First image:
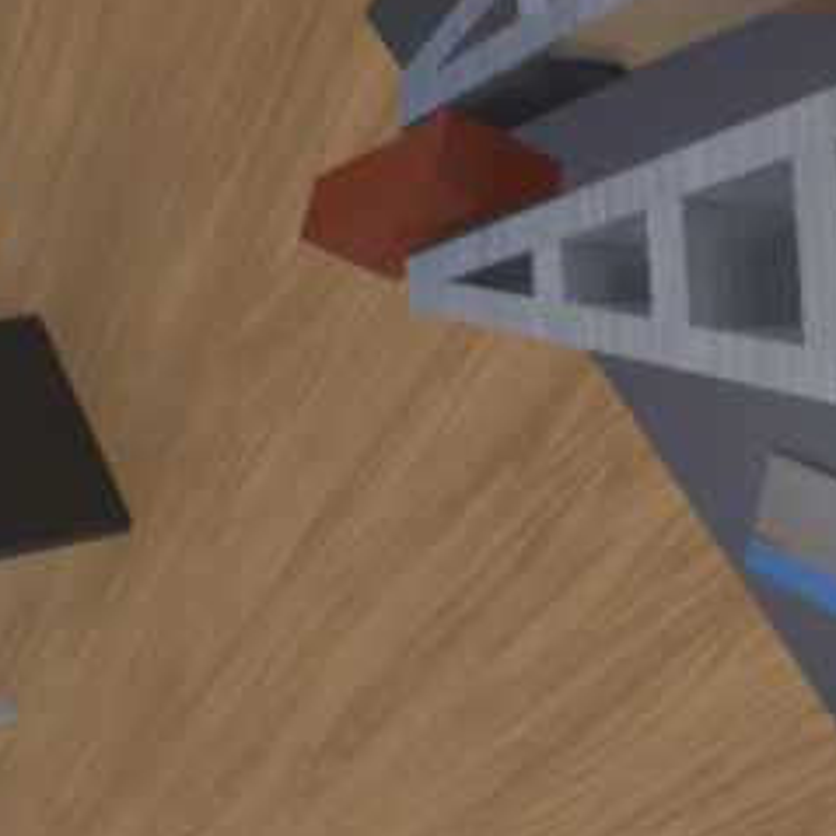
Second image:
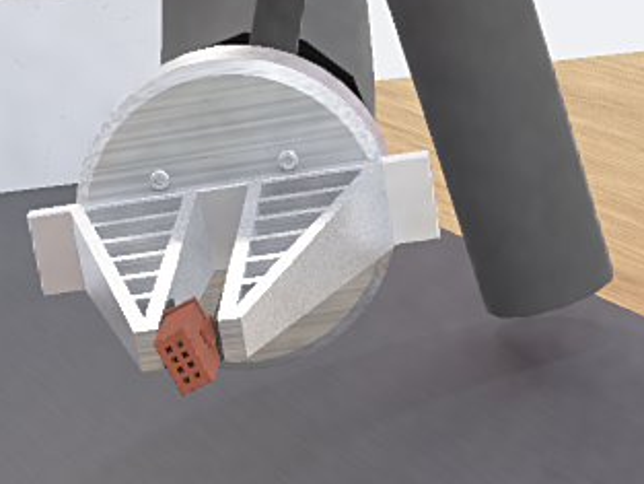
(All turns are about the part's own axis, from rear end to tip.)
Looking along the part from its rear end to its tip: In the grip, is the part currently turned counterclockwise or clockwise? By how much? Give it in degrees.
clockwise, 19°

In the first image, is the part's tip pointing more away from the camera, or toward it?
away

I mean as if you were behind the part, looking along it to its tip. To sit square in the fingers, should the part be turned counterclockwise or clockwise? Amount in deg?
counterclockwise, 19°

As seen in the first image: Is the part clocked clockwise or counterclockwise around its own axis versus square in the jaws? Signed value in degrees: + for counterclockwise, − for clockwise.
-19

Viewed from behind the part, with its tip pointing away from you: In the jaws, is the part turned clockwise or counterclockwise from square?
clockwise
